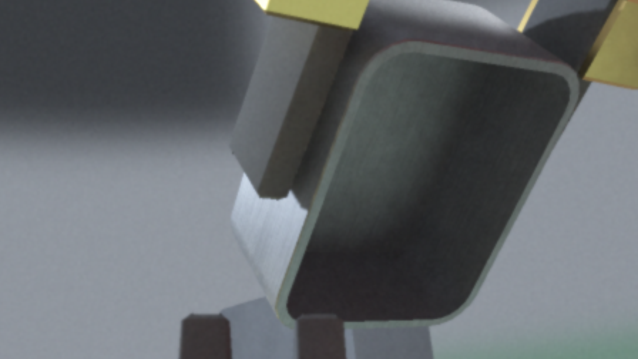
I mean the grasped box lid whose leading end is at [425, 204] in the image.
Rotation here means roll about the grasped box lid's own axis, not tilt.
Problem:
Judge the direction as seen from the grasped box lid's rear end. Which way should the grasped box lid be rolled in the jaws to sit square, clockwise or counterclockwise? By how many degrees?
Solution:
counterclockwise, 2°
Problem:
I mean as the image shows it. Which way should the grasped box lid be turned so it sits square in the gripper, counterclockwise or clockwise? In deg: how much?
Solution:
clockwise, 2°
